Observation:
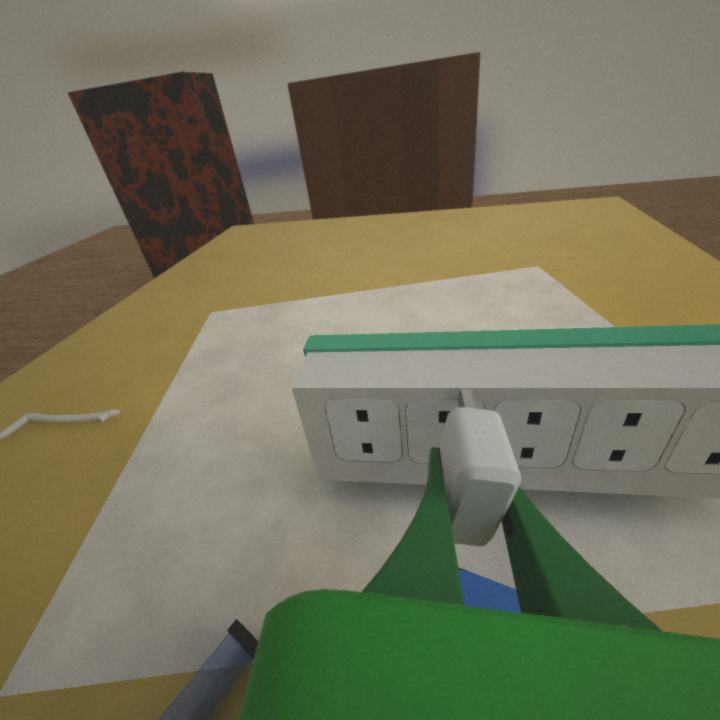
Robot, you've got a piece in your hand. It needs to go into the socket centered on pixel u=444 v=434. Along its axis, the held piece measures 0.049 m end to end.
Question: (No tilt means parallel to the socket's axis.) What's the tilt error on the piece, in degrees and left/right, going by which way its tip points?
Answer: 4° left

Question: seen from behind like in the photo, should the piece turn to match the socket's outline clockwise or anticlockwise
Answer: anticlockwise

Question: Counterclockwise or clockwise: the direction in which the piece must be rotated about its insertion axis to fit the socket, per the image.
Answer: counterclockwise

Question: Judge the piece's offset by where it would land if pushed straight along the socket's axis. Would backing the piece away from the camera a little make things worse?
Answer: No

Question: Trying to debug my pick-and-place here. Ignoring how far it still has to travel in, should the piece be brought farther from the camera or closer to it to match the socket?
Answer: Farther

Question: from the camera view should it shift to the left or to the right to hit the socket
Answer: to the left

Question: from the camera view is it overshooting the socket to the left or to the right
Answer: to the right

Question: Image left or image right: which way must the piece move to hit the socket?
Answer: Image left

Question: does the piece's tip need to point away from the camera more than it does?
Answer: no

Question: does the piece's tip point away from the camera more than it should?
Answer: yes

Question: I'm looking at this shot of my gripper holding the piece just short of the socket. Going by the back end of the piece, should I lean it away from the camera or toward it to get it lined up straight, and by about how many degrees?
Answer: Away from the camera, 2°
